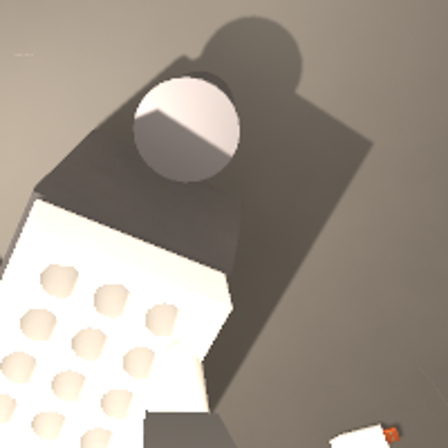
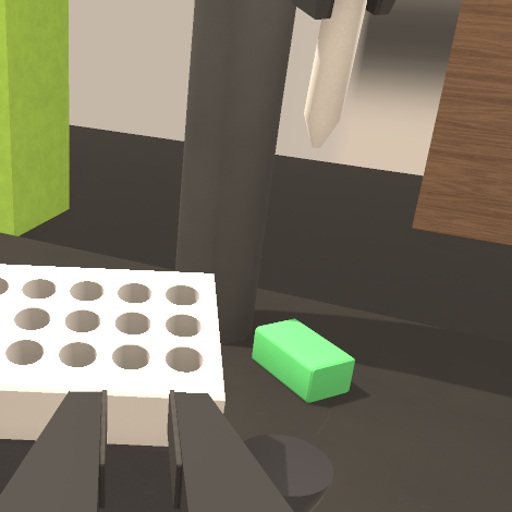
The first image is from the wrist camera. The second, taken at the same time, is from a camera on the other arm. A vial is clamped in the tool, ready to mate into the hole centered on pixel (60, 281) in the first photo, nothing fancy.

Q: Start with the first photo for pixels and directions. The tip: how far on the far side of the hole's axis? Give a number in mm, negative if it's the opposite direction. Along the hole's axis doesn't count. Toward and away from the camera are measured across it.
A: -27.3
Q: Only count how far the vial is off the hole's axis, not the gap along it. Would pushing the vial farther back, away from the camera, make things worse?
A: No
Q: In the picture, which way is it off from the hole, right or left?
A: right
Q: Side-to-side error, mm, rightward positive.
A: 34.7 mm
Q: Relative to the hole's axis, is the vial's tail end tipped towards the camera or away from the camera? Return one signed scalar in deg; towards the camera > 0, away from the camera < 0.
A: 0
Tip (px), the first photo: (175, 344)
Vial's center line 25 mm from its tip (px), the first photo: (181, 406)
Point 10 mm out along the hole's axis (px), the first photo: (57, 295)
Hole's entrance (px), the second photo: (182, 294)
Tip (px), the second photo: (316, 146)
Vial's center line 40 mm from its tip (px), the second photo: (341, 20)
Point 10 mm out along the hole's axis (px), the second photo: (184, 275)
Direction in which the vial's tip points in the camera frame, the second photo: [-0.03, 0.78, 0.63]
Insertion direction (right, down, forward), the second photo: [-0.03, 0.78, 0.63]
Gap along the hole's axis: 79.9 mm
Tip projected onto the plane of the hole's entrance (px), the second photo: (278, 332)
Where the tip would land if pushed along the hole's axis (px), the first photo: (162, 215)
